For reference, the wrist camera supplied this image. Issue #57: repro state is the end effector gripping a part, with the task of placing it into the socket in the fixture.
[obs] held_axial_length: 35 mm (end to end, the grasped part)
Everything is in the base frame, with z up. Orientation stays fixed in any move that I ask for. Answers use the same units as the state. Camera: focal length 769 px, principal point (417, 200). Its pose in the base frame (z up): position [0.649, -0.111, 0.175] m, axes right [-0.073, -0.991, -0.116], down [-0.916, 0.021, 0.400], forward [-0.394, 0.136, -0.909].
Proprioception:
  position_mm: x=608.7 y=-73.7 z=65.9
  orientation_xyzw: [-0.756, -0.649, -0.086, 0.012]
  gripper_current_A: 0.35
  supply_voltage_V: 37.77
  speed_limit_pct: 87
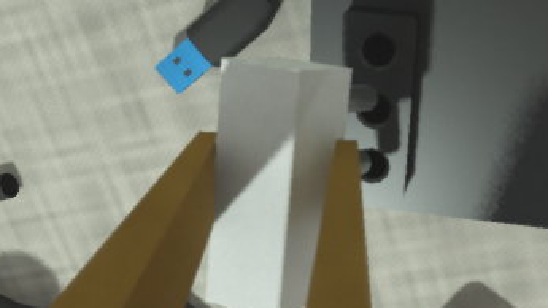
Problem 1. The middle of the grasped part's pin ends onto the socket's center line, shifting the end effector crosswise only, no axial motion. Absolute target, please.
x=613.9 y=-74.5 z=65.9
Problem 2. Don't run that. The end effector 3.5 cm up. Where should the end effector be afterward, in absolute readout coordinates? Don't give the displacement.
x=608.7 y=-73.7 z=100.9
